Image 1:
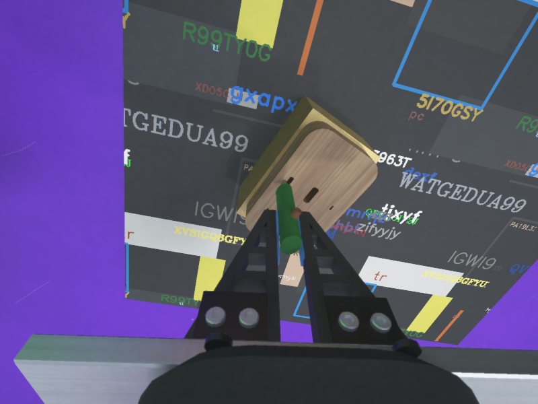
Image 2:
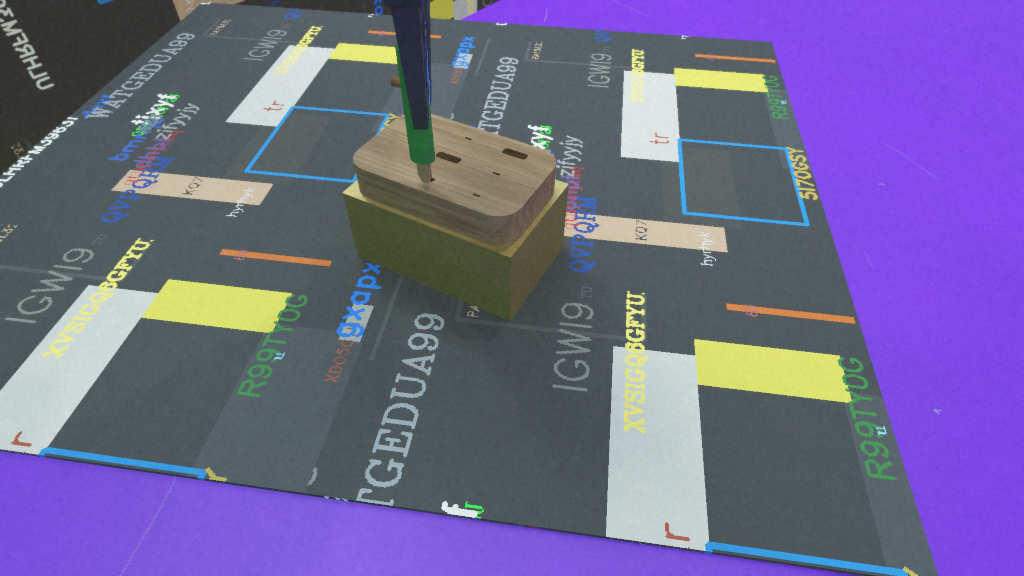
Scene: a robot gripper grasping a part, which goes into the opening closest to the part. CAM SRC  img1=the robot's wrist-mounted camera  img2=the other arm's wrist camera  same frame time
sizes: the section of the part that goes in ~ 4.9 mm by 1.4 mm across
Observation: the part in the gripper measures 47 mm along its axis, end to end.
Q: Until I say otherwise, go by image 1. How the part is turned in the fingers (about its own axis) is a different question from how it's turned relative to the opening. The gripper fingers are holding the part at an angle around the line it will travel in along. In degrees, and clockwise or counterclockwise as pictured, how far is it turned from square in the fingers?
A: 26.0 degrees, clockwise

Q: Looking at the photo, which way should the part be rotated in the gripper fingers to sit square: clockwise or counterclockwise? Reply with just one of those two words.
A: counterclockwise

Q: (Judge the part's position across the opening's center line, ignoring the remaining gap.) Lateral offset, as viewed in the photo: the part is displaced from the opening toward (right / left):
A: Left

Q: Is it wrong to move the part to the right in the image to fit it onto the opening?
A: No

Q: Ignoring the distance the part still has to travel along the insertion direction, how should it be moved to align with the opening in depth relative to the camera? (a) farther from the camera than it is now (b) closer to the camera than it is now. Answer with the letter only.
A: a

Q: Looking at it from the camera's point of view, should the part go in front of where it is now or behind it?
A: behind

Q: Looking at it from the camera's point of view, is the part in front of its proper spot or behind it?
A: front
